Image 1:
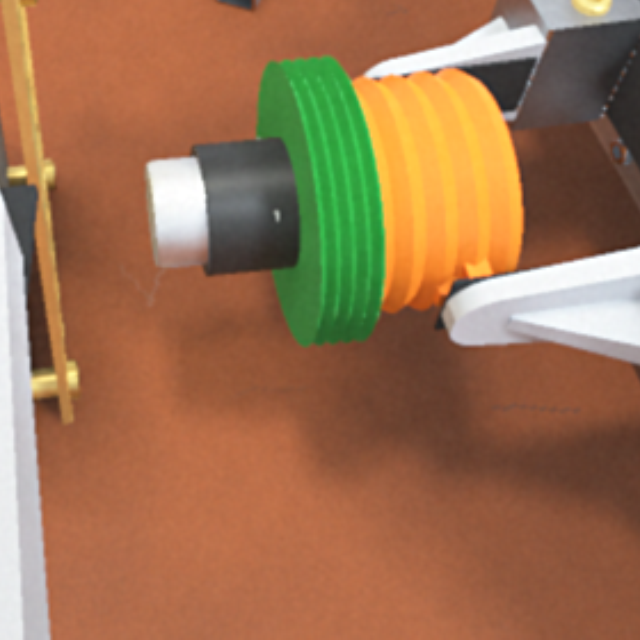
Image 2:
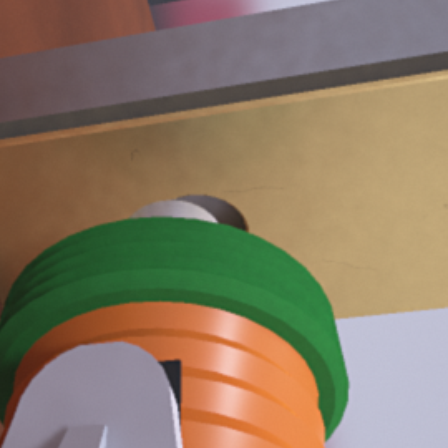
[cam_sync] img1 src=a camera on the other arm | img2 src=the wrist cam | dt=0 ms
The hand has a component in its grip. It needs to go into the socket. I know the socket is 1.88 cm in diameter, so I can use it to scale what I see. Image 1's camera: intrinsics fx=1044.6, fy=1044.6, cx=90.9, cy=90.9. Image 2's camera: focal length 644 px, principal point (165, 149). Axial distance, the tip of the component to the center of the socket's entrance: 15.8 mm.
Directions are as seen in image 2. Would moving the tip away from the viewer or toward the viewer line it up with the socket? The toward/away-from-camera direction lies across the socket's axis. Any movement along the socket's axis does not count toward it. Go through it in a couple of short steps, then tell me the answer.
Image 2: tip at (172, 238), socket at (197, 234)
Image 1: tip at (151, 214), socket at (40, 147)
Let g be the gap along the axis, d the offset away from image 2's camera, and s the offset to the right in image 2
s ≈ -4.3 mm
In image 2 it looks 0.7 mm out along the axis: 0.69 g + 0.73 d + 0.02 s = 0.7
In image 1 it looks 15.7 mm out along the axis: 1.0 g + 0.01 d = 15.7
Solving: g = 15.8 mm, d = -13.9 mm
=> Away
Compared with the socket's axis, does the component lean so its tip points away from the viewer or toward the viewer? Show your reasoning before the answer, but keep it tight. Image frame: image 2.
If it were straight, the component would be seen about 44° from end-on
It's seen about 42° from end-on
Its tail end leans 44 - 42 = 2° toward the viewer, so its tip points away from the viewer
=> Away
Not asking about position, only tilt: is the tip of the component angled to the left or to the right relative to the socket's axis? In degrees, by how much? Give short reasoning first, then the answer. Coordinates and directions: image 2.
Tip at (172, 238)
20 mm back along its center line: (167, 339)
If it were straight, that would be at (168, 343)
The difference has a component of 0.2 px to the left
At about 7.49 px/mm, that's 0.2 / 7.49 = 0.0 mm
Its tail end leans asin(0.0 / 20) = 0° that way
=> 0°
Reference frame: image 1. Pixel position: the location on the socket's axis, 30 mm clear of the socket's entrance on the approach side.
(224, 126)
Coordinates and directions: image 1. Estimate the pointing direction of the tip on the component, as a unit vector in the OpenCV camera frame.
[-1.00, 0.09, -0.02]
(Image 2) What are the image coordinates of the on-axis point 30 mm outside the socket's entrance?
(197, 369)
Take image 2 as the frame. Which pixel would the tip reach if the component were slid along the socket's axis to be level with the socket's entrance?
(174, 176)
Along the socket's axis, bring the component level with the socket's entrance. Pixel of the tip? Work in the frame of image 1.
(49, 227)
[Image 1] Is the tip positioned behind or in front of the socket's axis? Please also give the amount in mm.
In front, 7.4 mm
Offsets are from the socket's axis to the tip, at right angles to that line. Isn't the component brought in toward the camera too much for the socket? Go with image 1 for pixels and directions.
Yes
